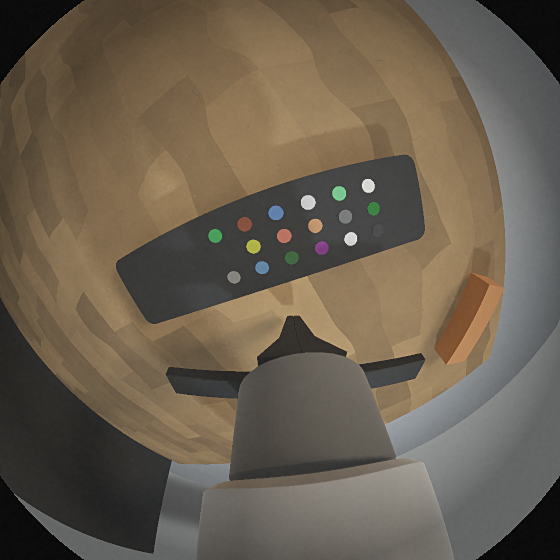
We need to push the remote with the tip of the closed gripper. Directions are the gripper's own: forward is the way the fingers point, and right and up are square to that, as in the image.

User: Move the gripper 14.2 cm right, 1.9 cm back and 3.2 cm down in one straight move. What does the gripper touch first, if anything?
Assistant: Nothing

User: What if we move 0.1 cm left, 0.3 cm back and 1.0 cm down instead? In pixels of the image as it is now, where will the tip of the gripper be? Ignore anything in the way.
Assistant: (291, 332)
